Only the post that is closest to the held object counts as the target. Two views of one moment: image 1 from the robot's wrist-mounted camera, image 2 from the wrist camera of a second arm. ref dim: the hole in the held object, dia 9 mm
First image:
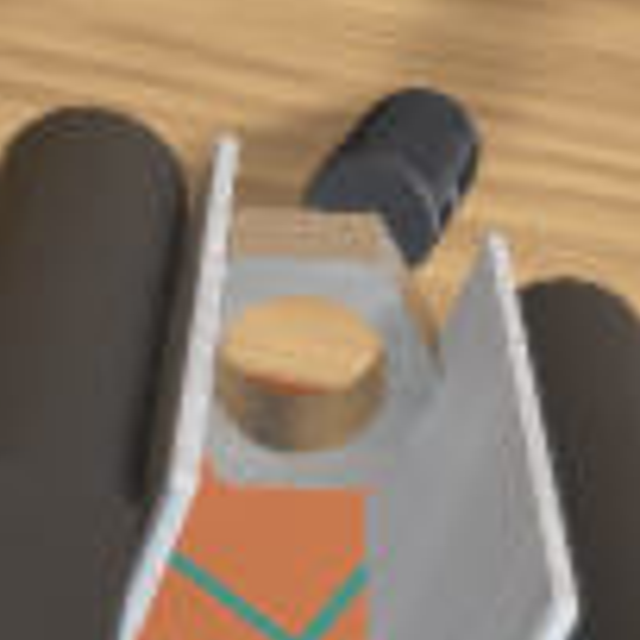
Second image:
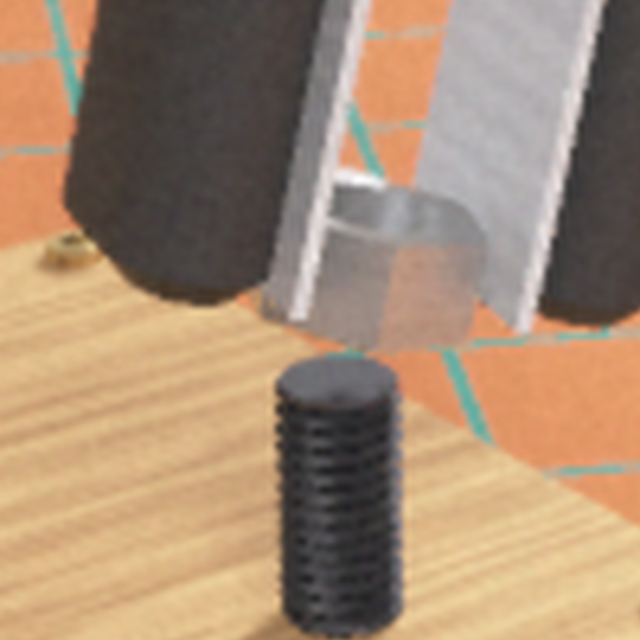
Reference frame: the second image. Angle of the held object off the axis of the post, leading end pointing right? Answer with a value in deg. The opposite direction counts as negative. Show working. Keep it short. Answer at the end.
Leading end at (352, 314)
10 mm back along its center line: (384, 157)
If it were straight, that would be at (349, 159)
The difference has a component of 35.6 px right
At about 16.91 px/mm, that's 35.6 / 16.91 = 2.1 mm
Its back end leans asin(2.1 / 10) = 12° that way, so its leading end points left
Answer: -12
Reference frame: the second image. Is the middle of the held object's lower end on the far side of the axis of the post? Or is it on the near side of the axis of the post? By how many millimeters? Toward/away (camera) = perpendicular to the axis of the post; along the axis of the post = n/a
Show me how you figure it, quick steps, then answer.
The second image: leading end at (352, 314), post at (338, 378)
The first image: leading end at (301, 321), post at (367, 221)
Let g be the gap along the axis, d the offset away from the second image's camera, and s the offset to the right in the second image
s ≈ 0.9 mm
In the second image it looks 3.8 mm out along the axis: 0.91 g + 0.41 d = 3.8
In the first image it looks 6.4 mm out along the axis: 0.35 g - 0.92 d + 0.16 s = 6.4
Solving: g = 6.2 mm, d = -4.4 mm
Answer: 4.4 mm to the near side
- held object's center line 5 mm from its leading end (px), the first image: (300, 361)
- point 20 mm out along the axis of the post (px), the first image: (280, 346)
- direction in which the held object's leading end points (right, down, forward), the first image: [-0.01, -0.42, 0.91]
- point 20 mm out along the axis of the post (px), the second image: (331, 73)
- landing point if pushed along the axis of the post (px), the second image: (353, 407)
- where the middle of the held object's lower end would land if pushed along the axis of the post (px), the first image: (326, 284)
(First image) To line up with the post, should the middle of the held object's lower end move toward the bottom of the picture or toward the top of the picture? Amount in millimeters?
3.8 mm up
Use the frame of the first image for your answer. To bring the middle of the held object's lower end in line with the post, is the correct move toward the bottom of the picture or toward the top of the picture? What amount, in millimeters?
3.8 mm up
